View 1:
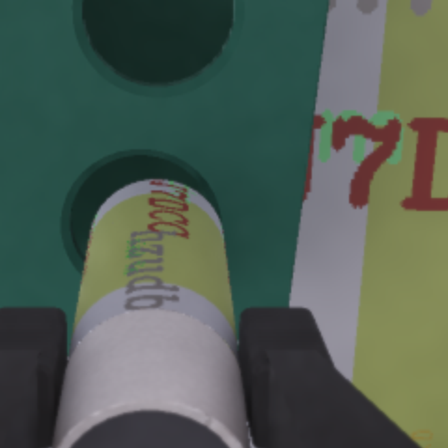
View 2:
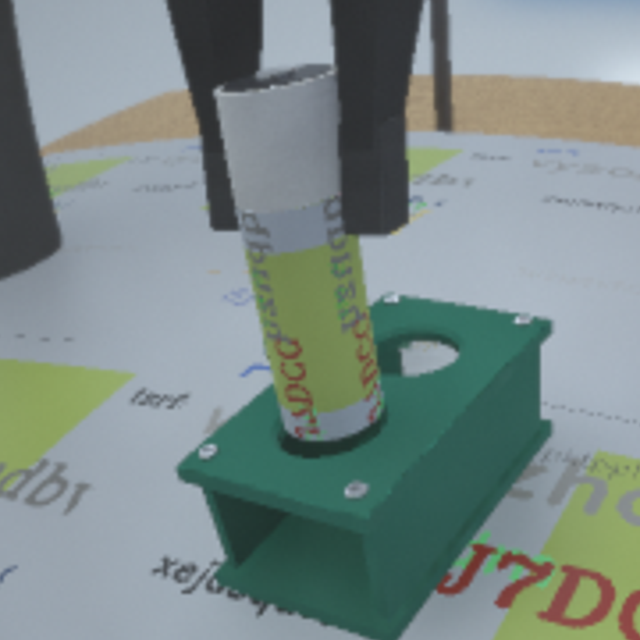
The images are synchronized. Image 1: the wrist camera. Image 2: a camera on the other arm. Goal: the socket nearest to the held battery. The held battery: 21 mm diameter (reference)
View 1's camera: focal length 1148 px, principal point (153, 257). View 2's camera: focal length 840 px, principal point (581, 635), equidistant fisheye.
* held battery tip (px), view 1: (156, 242)
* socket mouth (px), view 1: (140, 226)
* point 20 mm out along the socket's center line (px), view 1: (138, 273)
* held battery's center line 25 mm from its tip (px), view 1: (155, 308)
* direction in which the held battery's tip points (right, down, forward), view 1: [0.01, -0.37, 0.93]
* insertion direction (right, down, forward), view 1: [0.01, -0.35, 0.94]
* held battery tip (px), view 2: (333, 412)
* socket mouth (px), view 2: (329, 422)
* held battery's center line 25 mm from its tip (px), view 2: (312, 305)
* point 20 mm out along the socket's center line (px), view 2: (313, 339)
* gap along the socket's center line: 3.7 mm
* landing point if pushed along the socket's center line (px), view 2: (336, 427)
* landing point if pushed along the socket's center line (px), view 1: (156, 234)
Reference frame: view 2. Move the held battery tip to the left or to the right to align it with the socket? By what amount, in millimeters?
1.3 mm left
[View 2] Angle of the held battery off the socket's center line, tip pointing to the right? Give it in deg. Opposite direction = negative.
+1
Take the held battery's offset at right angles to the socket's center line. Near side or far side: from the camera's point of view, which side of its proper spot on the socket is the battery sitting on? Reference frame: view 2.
Near side
